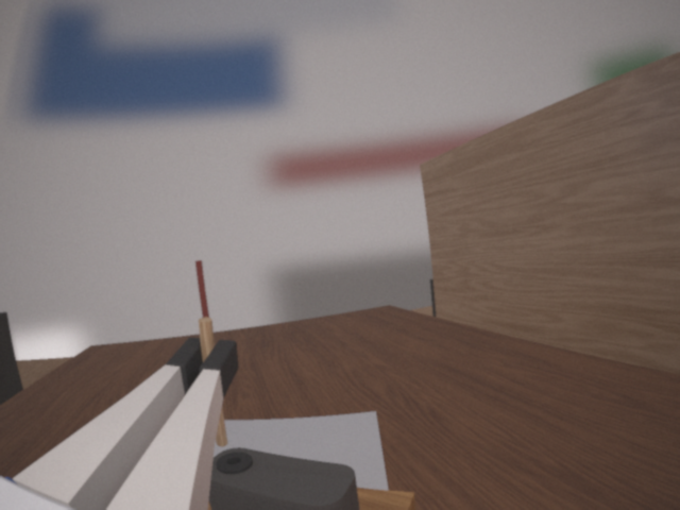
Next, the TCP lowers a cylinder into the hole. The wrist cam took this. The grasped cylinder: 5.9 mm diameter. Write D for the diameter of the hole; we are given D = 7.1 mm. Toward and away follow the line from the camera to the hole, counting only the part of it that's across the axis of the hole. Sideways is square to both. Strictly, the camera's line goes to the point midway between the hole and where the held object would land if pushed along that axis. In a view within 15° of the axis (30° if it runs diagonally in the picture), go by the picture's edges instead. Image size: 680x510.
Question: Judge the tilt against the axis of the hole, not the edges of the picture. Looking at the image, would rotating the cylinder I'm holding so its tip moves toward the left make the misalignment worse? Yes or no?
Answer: Yes
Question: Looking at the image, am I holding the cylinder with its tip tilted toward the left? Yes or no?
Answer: Yes
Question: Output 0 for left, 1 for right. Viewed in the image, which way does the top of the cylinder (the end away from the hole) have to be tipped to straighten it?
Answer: 0
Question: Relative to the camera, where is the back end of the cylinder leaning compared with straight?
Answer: Toward the camera
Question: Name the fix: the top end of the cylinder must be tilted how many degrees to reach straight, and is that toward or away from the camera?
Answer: 13 degrees away from the camera
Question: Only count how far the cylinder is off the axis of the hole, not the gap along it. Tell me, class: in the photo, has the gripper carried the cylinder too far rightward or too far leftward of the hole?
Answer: It has carried it too far leftward.
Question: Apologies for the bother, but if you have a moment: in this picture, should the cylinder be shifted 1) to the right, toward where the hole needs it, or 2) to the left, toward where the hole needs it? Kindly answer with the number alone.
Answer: 1
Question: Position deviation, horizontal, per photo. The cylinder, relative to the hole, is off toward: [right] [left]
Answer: Left
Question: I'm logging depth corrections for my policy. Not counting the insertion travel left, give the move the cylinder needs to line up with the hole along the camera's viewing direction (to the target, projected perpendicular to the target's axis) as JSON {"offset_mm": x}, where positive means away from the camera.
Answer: {"offset_mm": -2.5}
